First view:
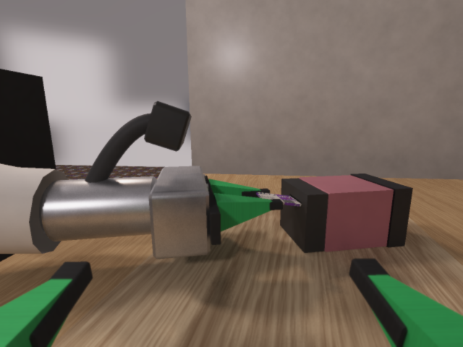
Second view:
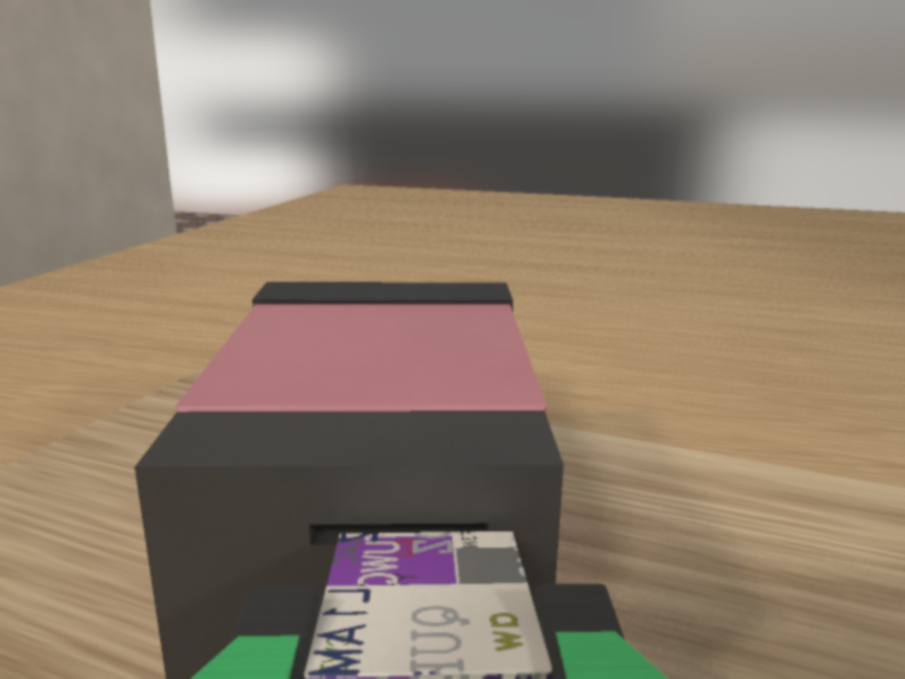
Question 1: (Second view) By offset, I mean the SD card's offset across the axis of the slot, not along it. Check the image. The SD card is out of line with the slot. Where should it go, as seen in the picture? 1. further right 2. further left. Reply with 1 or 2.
2

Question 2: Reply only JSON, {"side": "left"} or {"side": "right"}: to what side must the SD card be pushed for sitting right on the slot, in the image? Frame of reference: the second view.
{"side": "left"}

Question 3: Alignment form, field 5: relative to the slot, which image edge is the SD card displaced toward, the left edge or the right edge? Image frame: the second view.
Right edge

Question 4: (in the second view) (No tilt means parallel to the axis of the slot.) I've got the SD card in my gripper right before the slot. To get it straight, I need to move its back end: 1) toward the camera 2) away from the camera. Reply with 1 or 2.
2

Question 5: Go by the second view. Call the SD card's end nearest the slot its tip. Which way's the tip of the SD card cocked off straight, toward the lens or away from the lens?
Away

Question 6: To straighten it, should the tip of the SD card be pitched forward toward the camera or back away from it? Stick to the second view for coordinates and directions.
The tip should be pitched forward toward the camera.
